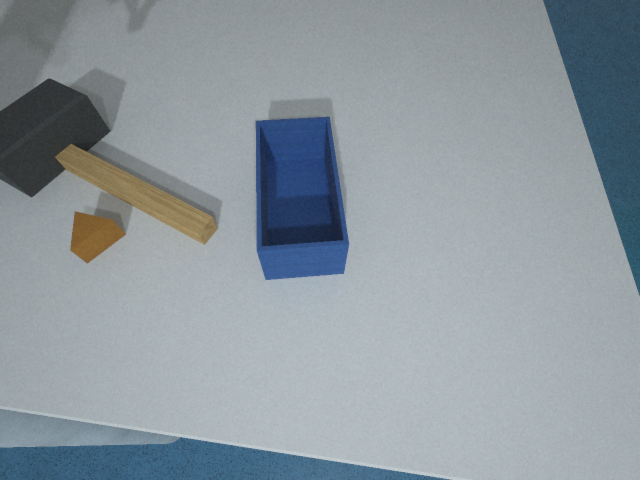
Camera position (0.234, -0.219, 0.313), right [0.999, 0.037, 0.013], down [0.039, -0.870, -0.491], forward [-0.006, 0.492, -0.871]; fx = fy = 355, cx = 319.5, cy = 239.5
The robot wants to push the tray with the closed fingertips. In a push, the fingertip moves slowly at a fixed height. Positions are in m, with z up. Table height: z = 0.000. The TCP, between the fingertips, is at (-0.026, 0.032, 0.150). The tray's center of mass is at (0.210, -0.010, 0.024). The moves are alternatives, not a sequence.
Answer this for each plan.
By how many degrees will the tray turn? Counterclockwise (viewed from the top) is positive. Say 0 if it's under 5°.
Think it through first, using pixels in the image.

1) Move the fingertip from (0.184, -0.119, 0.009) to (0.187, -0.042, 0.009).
Center of mass: (299, 199)
Path: (262, 307) to (274, 232)
Looking along the push, its line passes 0.021 m left of the center of mass.
Pushing on the left turns it clockwise.
Answer: -6

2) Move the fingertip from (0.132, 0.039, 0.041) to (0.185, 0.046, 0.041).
Center of mass: (299, 199)
Path: (226, 147) to (277, 144)
Looking along the push, its line passes 0.058 m left of the center of mass.
Pushing on the left turns it clockwise.
Answer: -16

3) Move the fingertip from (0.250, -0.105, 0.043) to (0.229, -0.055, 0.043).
Center of mass: (299, 199)
Path: (339, 281) to (316, 228)
The line of the push goes through the center of mass.
That leaves almost no lever to turn it.
Answer: 0
